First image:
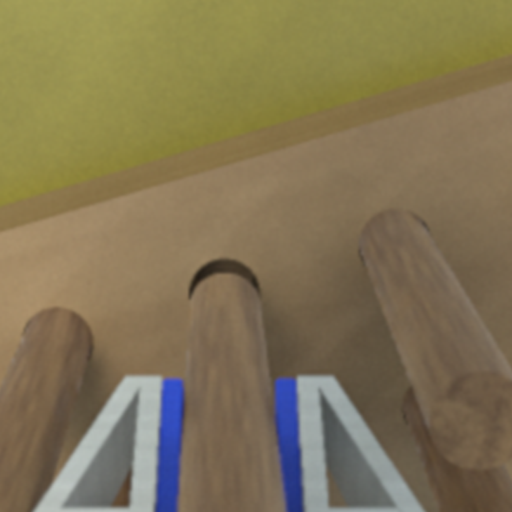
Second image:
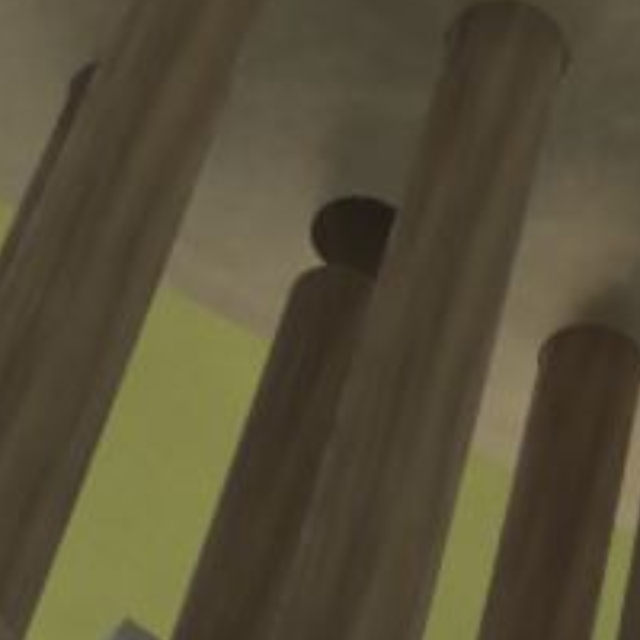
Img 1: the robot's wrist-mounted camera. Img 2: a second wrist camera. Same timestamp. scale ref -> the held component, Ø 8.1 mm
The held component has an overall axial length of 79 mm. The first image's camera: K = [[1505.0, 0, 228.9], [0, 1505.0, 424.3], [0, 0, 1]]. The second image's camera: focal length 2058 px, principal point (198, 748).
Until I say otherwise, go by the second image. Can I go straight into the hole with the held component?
Yes. It's lined up and straight, so slide it straight in.
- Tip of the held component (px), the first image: (225, 307)
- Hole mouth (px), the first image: (224, 293)
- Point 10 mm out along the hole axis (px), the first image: (224, 316)
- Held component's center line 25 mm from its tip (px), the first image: (227, 372)
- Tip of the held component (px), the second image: (341, 306)
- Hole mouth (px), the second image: (364, 240)
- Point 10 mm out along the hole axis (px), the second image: (336, 331)
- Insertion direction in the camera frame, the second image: [0.25, -0.81, 0.53]
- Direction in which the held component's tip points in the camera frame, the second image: [0.26, -0.81, 0.53]
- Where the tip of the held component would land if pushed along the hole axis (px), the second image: (361, 240)
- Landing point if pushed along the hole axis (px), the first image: (225, 292)
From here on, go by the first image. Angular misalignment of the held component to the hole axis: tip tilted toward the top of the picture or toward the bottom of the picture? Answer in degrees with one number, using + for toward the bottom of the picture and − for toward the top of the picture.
0
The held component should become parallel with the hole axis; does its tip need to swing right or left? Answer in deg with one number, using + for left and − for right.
0
